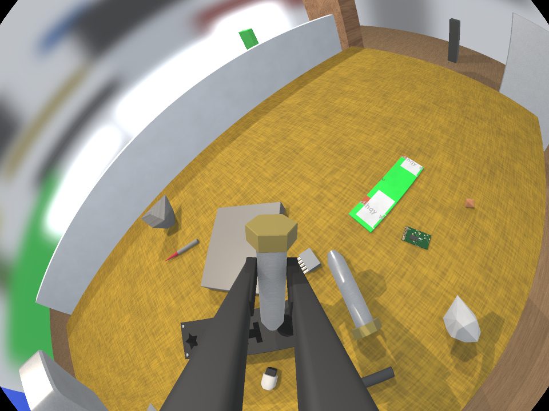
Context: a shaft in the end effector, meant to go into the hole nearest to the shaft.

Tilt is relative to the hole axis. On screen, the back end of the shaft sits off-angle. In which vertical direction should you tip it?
Down
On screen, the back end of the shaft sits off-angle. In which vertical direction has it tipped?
Up
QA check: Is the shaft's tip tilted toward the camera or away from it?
The tip is tilted 24° away from the camera.
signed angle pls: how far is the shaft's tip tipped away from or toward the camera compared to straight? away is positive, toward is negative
+24°
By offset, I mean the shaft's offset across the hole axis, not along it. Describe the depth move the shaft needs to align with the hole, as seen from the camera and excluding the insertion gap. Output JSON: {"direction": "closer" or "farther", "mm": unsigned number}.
{"direction": "closer", "mm": 12}
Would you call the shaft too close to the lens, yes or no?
No
